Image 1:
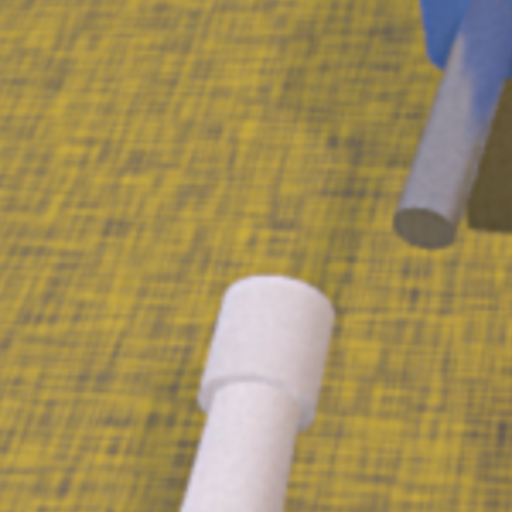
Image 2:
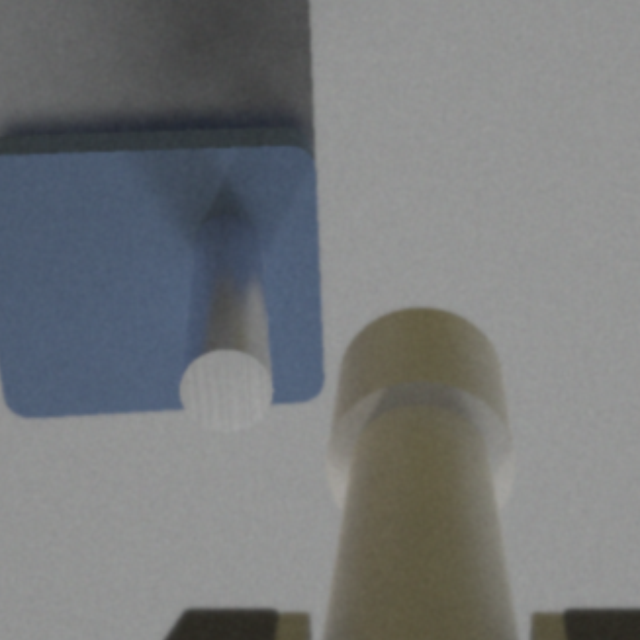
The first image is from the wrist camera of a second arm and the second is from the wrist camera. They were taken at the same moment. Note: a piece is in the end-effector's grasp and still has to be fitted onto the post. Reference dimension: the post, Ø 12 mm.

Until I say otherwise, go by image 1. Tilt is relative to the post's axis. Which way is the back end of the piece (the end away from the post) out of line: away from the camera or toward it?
Toward it
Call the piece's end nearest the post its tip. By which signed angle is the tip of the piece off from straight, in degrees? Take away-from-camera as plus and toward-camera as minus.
+3°
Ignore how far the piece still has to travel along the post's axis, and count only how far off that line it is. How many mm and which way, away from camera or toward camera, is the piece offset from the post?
15 mm away from the camera.
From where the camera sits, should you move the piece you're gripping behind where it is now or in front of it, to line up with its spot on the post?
In front
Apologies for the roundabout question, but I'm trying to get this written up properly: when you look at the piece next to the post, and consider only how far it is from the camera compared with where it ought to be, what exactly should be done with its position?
Move it closer to the camera
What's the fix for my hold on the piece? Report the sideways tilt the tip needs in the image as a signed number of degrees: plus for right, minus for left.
7°
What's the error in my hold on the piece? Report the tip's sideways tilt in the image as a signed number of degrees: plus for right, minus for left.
-7°
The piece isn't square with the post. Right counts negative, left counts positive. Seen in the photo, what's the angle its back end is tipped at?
-7°
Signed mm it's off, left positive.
19 mm
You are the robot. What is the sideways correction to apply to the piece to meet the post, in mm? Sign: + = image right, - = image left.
+19 mm
